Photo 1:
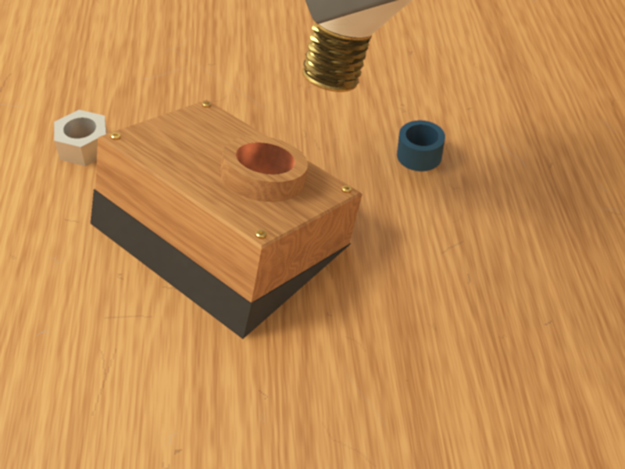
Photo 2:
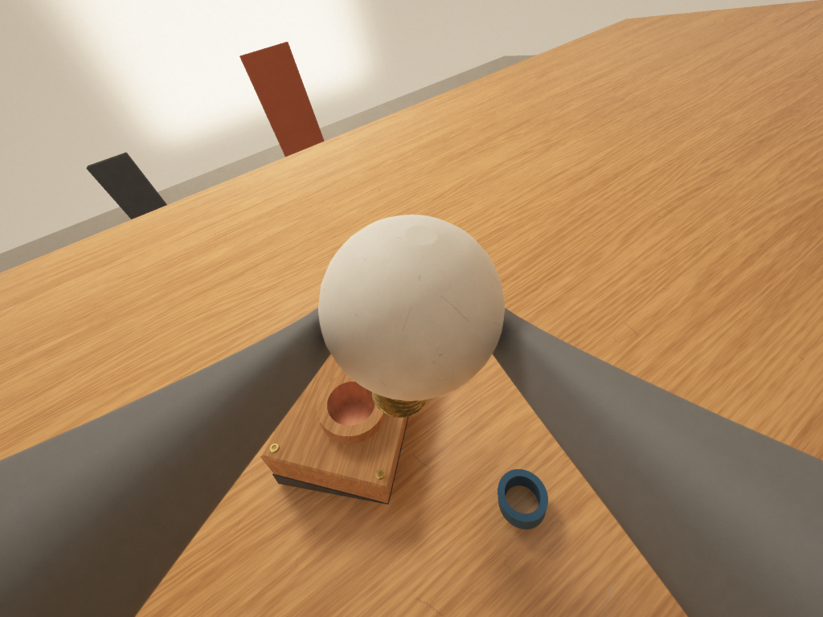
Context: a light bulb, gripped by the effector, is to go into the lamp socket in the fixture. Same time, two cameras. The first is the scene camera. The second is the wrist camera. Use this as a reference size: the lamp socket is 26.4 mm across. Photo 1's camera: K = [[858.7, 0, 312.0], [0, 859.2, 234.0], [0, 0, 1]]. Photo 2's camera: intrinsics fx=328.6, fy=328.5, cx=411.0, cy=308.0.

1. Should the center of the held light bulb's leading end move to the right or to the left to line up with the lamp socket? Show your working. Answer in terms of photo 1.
Leading end at [329, 79], lamp socket at [265, 158]
Gap along the axis ≈ 34.1 mm
Pushed straight in, it lands at [314, 145]
Its miss has a component of 45.9 px to the right
Scale that way ≈ 2.22 px/mm
Offset = 45.9 / 2.22 = 20.7 mm
=> Left

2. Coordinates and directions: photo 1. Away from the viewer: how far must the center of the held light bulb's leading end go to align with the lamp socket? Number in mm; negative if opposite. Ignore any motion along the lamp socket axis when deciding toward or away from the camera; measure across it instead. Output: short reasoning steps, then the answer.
Photo 1: leading end at [329, 79], lamp socket at [265, 158]
Photo 2: leading end at [400, 392], lamp socket at [351, 402]
Let g be the gap along the axis, d the offset away from photo 1's camera, and s the offset to the right in photo 1
s ≈ 20.7 mm
In photo 1 it looks 39.0 mm out along the axis: 0.86 g + 0.51 d - 0.02 s = 39.0
In photo 2 it looks 22.2 mm across the axis (right is positive): 0.99 d + 0.14 s = 22.2
Solving: g = 34.3 mm, d = 19.5 mm
=> -19.5

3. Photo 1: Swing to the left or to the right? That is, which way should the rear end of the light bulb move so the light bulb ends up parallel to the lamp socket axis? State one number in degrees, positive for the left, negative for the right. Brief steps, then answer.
Leading end at [329, 79]
20 mm back along its center line: [340, 36]
If it were straight, that would be at [338, 36]
The difference has a component of 2.1 px to the right
At about 2.35 px/mm, that's 2.1 / 2.35 = 0.9 mm
Its rear end leans asin(0.9 / 20) = 3° that way, so its leading end points to the left
=> 3

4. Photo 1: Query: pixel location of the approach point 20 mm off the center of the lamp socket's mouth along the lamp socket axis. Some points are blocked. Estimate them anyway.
[272, 118]

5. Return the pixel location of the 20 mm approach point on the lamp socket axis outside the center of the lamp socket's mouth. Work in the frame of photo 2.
[348, 384]

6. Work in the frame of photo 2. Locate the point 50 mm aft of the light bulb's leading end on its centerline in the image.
[409, 325]

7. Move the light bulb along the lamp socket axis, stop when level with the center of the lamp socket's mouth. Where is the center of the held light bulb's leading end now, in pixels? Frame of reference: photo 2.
[397, 423]

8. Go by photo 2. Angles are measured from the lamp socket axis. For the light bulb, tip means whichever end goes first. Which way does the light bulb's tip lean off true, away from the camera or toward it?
Away
